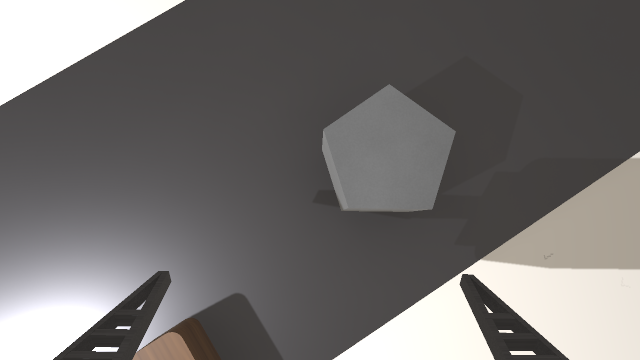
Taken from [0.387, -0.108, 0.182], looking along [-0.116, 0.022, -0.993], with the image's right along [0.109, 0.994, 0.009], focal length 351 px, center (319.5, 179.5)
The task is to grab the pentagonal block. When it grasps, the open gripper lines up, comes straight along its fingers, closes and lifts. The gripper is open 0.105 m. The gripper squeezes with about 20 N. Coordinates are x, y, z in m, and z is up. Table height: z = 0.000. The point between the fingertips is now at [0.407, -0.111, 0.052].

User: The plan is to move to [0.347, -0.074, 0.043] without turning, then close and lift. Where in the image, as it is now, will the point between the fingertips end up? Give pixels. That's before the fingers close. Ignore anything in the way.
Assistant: [390, 116]

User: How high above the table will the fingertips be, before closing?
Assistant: 0.043 m

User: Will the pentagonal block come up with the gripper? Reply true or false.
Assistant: false
